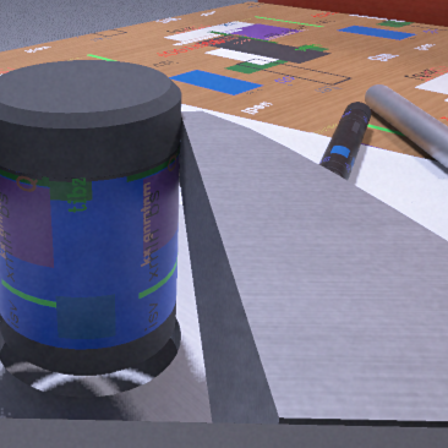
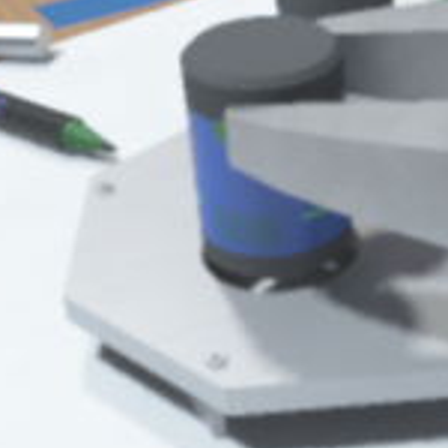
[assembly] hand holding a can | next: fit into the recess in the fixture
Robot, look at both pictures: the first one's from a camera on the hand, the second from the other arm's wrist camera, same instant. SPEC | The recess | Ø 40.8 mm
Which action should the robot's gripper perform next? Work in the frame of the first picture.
It's lined up and straight, so guide it straight in.
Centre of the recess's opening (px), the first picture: [87, 330]
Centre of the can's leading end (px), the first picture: [87, 321]
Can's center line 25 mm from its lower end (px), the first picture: [84, 221]
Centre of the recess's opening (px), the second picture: [281, 246]
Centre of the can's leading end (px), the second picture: [278, 240]
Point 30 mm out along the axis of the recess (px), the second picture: [271, 143]
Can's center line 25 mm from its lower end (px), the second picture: [270, 154]
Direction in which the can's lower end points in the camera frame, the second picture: [0.01, 0.85, 0.52]
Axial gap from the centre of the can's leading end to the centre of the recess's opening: 2 mm
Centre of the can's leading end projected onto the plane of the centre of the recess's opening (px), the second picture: [278, 246]
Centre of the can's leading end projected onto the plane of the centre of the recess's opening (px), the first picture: [87, 328]

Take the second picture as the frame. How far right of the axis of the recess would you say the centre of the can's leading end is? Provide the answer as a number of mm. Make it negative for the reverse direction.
-1
